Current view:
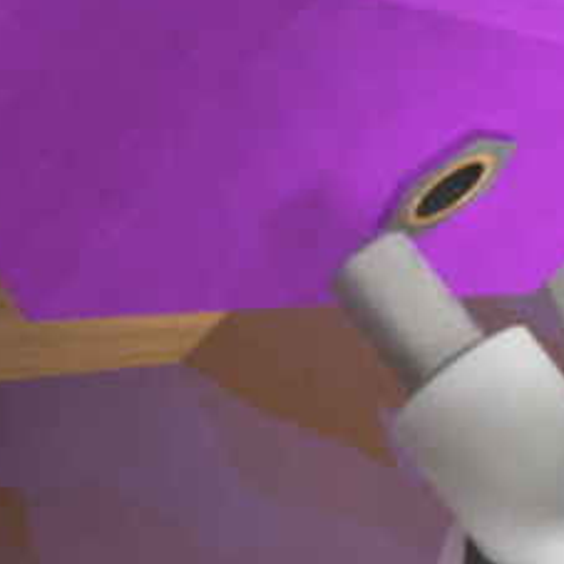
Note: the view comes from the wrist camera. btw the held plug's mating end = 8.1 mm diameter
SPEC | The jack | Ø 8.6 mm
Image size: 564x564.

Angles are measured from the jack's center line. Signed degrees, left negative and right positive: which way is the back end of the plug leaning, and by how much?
+2°
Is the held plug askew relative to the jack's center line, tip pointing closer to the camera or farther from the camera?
closer
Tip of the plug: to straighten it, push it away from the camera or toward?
Away
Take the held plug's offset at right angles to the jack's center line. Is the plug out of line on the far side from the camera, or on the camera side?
On the camera side, 26.3 mm.
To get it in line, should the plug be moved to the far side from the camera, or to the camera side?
To the far side from the camera, 26.3 mm.
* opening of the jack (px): [449, 190]
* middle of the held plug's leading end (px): [359, 251]
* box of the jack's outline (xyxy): [414, 161, 484, 217]
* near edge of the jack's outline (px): [442, 178]
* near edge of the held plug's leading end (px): [352, 245]
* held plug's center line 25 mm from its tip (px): [537, 483]
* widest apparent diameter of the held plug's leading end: 66 px
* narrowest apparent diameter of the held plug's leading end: 18 px
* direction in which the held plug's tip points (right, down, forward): [-0.59, -0.79, 0.17]
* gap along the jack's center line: 8.7 mm
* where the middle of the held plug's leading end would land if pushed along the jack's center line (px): [304, 174]
